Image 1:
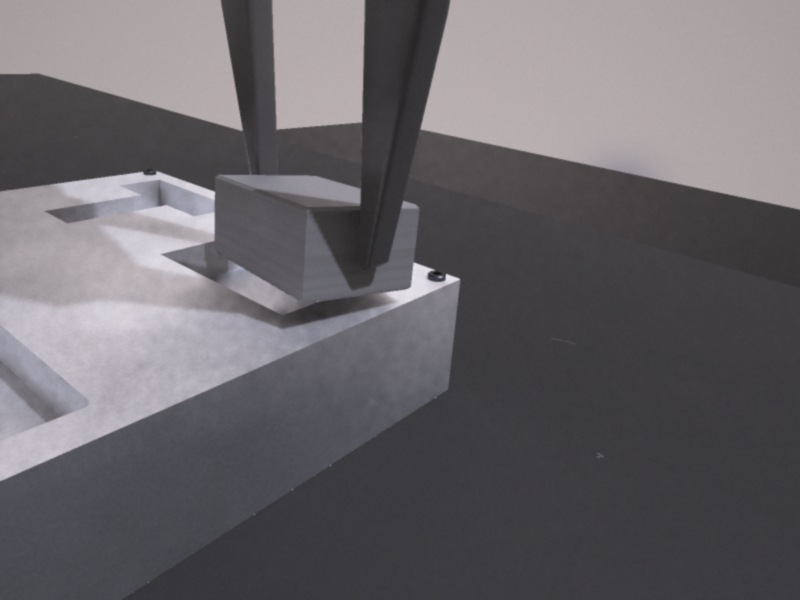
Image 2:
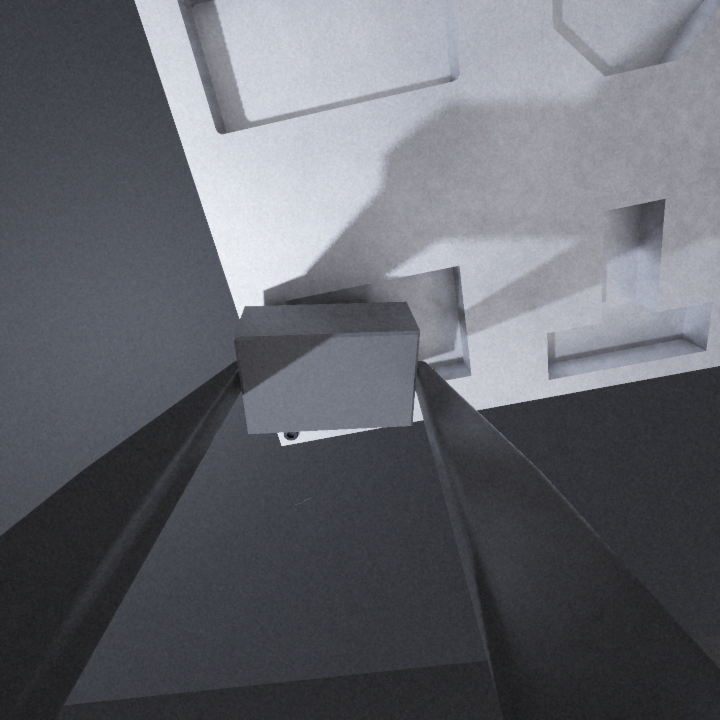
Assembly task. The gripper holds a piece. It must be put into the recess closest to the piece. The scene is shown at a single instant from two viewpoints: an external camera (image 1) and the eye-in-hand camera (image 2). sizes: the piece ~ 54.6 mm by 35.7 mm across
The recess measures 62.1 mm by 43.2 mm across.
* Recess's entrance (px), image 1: [272, 264]
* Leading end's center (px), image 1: [307, 270]
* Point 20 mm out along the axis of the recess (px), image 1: [270, 205]
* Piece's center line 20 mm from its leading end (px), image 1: [311, 204]
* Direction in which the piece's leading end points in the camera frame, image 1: [-0.10, 0.95, 0.30]
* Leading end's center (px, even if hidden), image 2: [328, 349]
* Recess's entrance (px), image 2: [382, 339]
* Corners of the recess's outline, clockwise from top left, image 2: [284, 301], [459, 265], [471, 375], [314, 405]
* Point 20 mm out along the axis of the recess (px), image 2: [386, 362]
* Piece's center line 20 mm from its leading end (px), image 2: [329, 378]
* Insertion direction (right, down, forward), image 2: [-0.02, -0.40, 0.91]
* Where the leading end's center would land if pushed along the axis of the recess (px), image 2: [328, 344]
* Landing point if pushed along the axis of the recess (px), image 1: [307, 284]
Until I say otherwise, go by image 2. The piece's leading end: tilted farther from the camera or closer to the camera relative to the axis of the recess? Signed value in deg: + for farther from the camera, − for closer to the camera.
-6
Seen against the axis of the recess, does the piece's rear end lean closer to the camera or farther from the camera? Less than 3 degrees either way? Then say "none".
Farther
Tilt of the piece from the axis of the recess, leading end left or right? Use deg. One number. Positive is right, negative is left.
-4
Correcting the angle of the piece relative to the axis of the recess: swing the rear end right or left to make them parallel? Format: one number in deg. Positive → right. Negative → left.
-4
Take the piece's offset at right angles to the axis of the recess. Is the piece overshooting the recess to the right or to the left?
left
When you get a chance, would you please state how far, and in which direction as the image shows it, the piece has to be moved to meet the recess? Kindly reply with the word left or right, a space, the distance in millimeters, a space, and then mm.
right 19.7 mm
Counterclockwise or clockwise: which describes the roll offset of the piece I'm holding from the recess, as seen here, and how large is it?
Clockwise, 11°.
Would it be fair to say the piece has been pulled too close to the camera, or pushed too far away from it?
pushed
